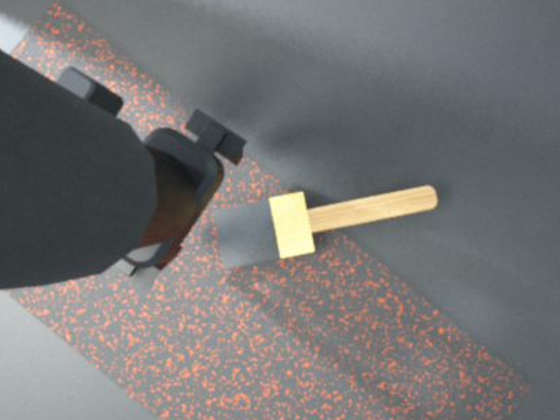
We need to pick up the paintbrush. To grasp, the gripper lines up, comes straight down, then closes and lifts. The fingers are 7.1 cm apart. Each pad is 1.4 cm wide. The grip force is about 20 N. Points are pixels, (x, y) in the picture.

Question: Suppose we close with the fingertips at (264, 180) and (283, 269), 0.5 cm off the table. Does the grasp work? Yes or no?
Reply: Yes
